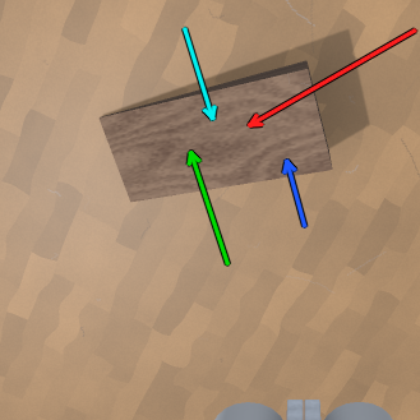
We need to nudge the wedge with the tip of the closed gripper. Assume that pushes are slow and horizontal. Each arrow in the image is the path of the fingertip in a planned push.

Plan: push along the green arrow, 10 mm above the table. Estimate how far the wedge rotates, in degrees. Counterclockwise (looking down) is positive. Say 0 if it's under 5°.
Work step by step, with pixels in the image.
The push goes from (227, 263) to (190, 152).
In the image, it goes mostly up.
The center of mass is at (241, 131).
The push's line passes left of the center of mass.
Pushing up, left of the center of mass, turns it clockwise.
Answer: -32
